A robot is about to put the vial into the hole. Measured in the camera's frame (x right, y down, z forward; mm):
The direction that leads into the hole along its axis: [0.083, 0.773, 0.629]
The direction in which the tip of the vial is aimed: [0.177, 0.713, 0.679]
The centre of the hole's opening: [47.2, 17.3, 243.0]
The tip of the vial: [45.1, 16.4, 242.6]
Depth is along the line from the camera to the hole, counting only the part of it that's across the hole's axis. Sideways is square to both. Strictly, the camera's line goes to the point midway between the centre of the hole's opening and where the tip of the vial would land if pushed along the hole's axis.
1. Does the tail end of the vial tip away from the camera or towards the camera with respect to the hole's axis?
Towards
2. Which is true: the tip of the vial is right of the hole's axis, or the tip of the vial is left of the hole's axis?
Left
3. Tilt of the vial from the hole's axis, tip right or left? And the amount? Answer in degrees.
Right, 5°
